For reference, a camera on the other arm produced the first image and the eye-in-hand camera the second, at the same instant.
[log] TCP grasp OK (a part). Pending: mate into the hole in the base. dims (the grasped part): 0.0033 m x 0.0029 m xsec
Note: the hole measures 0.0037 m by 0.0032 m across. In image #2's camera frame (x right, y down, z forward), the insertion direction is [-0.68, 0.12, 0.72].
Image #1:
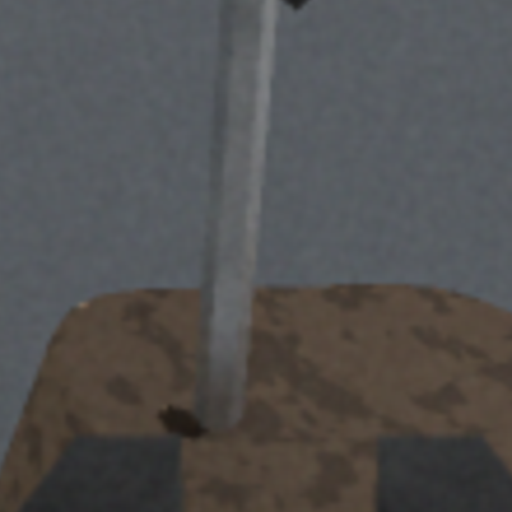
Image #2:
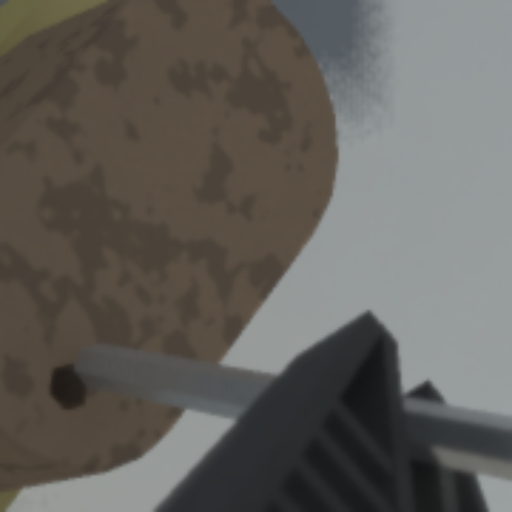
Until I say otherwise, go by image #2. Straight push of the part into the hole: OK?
Not yet. Swing the part's back end 10 degrees toward the top of the picture and 16 degrees further from the camera, pivoting on its leading end. Shift the part 1.1 mm toward the bottom of the picture and 2.2 mm nearer to the camera. Then guide it straight in.
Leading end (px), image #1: (217, 416)
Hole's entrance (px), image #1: (182, 422)
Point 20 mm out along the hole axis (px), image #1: (286, 174)
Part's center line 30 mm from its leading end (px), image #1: (245, 53)
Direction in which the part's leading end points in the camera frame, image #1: [-0.07, 0.75, 0.66]
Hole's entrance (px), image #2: (68, 386)
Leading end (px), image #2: (93, 365)
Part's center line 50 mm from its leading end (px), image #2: (461, 438)
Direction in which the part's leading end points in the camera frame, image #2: [-0.51, -0.11, 0.86]
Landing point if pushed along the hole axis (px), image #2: (88, 366)
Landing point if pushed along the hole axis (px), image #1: (214, 423)
